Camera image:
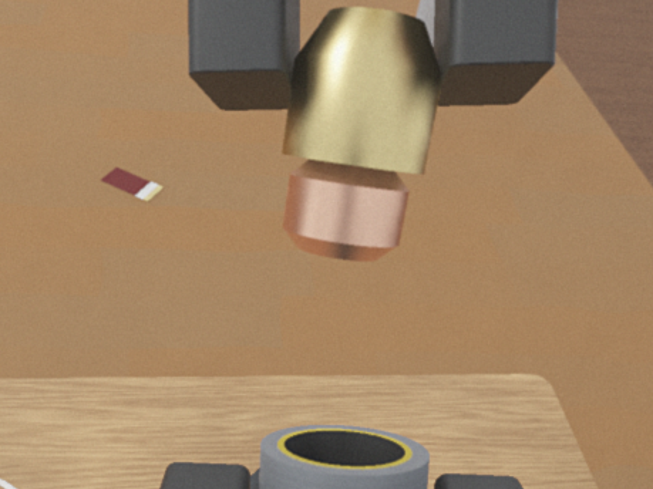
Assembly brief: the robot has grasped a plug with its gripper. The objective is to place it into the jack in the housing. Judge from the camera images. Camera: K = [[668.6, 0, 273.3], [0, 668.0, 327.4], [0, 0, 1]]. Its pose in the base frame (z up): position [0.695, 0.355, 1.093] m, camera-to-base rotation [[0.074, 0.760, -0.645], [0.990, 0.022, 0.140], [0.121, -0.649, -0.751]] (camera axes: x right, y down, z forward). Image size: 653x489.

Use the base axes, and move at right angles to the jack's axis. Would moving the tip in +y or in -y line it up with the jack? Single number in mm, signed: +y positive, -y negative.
1.8
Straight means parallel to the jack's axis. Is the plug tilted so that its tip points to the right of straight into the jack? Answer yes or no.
no
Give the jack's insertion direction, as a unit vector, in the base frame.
[0.67, 0.00, -0.74]
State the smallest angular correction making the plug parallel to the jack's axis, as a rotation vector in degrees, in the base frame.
[3, -9, 3]
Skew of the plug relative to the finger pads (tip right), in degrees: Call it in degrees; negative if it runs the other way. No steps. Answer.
-8.6
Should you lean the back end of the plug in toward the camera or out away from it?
away
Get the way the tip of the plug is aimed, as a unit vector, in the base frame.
[0.54, -0.08, -0.83]
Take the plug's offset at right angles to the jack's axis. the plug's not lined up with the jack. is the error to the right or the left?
to the left
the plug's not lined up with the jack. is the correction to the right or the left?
to the right
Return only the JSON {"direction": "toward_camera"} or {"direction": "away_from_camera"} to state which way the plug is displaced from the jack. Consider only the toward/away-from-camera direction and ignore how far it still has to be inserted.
{"direction": "away_from_camera"}
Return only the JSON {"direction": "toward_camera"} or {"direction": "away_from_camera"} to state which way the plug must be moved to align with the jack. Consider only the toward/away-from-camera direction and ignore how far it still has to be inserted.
{"direction": "toward_camera"}
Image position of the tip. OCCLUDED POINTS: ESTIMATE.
(337, 252)
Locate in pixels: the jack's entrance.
(344, 447)
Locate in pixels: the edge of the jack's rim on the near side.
(343, 466)
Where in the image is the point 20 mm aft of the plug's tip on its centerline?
(358, 123)
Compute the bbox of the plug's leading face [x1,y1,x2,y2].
[297, 244, 378, 261]
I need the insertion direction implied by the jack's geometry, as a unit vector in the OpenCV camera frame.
[-0.04, 0.99, 0.12]
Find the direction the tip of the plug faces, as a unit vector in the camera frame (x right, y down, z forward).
[-0.14, 0.95, 0.26]
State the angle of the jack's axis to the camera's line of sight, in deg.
73.3
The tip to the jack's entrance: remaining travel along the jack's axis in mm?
31.1 mm
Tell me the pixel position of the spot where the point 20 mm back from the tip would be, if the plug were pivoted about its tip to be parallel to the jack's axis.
(344, 124)
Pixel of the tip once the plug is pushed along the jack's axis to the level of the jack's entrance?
(328, 440)
